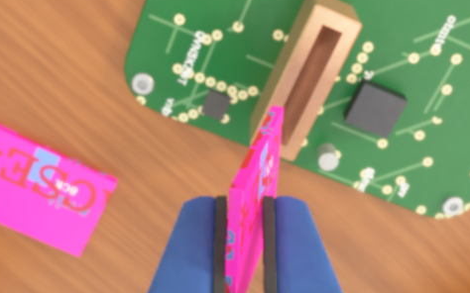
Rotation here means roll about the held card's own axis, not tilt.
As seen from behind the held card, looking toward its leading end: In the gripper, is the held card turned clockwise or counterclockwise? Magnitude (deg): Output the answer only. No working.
3° clockwise

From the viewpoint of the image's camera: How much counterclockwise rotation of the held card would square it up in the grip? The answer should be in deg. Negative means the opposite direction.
3

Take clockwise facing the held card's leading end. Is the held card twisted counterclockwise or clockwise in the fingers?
counterclockwise

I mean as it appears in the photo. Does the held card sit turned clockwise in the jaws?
yes
